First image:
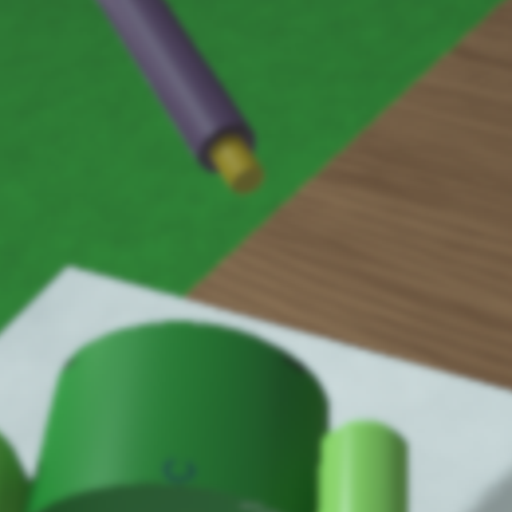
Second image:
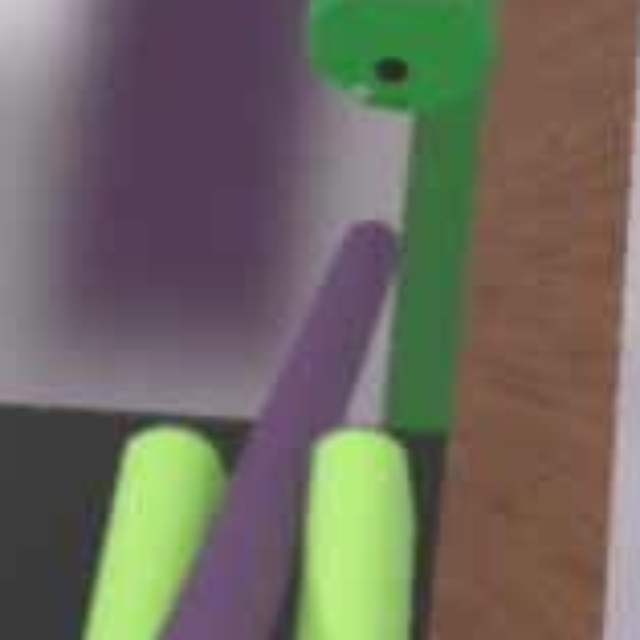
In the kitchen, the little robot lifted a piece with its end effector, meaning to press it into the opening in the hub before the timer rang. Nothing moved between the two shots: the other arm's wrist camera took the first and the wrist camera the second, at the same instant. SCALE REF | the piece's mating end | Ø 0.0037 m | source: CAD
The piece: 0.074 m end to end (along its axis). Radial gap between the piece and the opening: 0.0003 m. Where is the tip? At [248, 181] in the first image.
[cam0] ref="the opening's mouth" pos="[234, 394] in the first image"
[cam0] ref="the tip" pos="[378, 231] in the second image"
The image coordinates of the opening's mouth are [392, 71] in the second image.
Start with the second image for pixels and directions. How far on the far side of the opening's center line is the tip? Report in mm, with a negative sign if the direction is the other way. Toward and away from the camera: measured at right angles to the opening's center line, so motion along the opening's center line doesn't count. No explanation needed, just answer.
-1.1
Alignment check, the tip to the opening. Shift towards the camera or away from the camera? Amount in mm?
1.1 mm away
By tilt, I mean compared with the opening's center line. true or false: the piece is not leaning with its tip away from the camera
false
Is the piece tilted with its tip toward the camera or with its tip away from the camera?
It's tilted 29° with its tip away from the camera.
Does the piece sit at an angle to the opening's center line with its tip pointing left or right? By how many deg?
7 deg right
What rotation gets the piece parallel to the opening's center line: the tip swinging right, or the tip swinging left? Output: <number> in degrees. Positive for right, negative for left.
-7
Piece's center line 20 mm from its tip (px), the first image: [172, 63]
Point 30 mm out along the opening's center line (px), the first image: [260, 163]
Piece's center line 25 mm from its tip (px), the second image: [339, 328]
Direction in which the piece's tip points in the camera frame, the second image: [0.06, -0.41, 0.91]
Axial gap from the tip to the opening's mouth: 27.2 mm
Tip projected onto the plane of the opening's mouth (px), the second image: [391, 64]
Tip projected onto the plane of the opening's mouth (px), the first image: [222, 393]
